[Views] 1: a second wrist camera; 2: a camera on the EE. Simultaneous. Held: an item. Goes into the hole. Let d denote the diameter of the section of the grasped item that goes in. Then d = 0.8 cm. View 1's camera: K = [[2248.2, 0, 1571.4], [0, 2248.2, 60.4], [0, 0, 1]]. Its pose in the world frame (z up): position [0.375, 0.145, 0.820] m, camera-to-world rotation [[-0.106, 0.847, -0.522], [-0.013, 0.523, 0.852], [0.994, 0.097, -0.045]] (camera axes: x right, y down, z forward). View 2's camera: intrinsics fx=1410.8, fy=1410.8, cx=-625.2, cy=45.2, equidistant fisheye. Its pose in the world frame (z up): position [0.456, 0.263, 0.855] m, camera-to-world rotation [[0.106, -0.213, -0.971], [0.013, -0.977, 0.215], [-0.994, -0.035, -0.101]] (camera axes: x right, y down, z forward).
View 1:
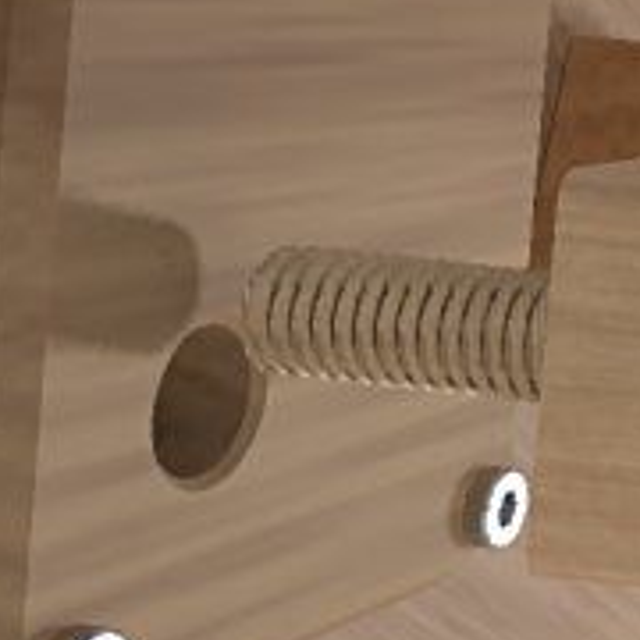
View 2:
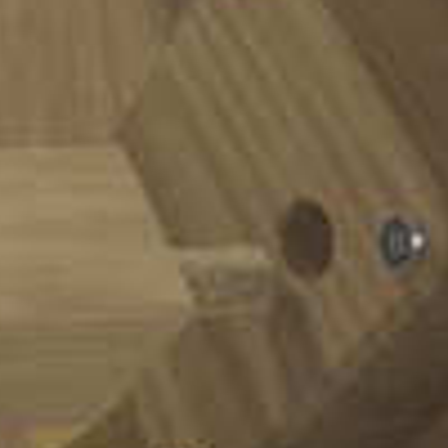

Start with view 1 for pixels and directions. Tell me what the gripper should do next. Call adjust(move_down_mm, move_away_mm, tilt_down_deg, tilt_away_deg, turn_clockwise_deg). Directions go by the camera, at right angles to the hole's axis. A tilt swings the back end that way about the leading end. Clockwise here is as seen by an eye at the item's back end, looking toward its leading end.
adjust(6.0, 1.6, 0, 0, 0)
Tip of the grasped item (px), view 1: [279, 307]
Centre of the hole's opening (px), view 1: [212, 402]
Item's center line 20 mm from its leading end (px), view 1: [604, 342]
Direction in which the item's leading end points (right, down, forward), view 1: [-0.99, -0.10, 0.05]
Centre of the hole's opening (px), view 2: [303, 243]
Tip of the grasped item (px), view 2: [254, 279]
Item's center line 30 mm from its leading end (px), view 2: [51, 290]
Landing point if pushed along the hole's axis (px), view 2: [277, 277]
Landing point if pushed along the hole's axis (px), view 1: [217, 300]
